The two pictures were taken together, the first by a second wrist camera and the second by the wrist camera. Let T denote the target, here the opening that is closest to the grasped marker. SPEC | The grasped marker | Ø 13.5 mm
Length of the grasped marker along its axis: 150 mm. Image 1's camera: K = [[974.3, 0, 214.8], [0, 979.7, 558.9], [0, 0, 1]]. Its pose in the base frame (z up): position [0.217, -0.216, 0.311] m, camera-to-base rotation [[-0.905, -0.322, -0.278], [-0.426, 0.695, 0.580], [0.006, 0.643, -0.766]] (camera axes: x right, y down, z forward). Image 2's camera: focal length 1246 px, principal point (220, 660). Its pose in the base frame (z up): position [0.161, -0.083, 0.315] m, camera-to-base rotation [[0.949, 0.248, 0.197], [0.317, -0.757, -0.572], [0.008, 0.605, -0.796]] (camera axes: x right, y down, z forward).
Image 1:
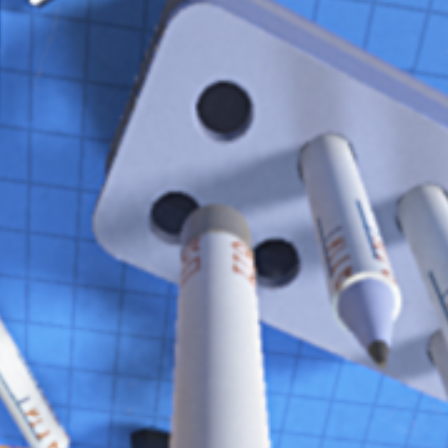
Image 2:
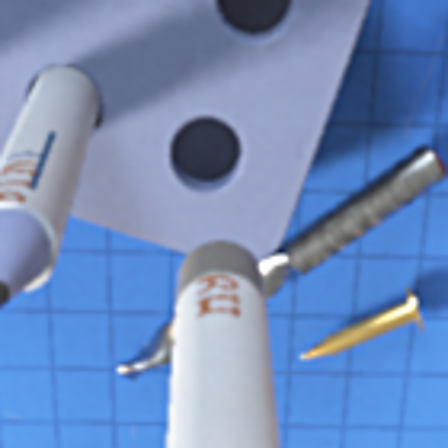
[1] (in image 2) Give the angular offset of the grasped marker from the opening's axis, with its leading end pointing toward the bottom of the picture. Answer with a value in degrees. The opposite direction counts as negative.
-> 0

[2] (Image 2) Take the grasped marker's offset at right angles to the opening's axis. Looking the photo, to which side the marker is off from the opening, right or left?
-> Right

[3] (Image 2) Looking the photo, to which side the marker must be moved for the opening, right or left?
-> Left

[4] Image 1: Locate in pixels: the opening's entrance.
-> (223, 112)

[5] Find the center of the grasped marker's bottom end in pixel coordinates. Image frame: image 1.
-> (216, 236)

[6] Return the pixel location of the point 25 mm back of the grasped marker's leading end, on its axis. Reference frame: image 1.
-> (217, 292)

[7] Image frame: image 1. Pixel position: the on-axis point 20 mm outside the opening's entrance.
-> (224, 137)

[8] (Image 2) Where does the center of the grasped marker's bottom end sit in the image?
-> (220, 281)

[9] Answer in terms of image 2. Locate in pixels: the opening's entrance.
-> (207, 155)

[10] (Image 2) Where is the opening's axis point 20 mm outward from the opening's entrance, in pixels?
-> (207, 184)

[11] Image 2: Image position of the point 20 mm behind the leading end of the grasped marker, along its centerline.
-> (221, 332)

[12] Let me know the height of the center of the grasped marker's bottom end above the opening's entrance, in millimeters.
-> 76

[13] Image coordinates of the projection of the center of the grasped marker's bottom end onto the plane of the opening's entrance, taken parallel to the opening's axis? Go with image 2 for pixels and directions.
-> (217, 145)

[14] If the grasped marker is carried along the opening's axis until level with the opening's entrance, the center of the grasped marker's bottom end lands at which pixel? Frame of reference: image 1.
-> (214, 118)
